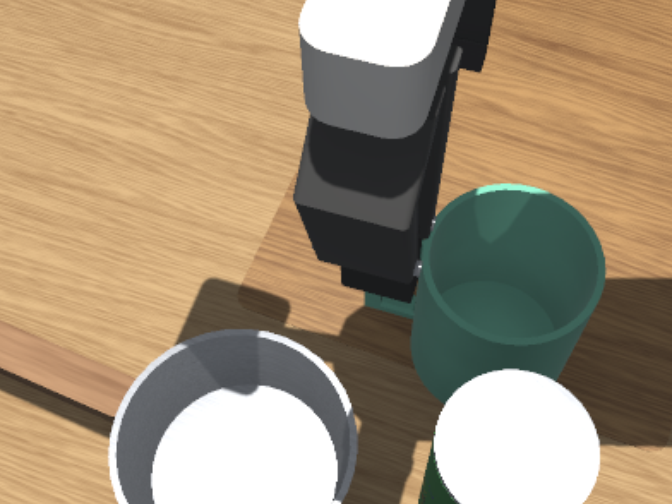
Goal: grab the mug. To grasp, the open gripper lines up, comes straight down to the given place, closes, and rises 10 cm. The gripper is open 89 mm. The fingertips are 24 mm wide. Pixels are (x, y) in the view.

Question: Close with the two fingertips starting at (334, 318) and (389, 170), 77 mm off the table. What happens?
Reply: It's held firmly, and lifts cleanly.
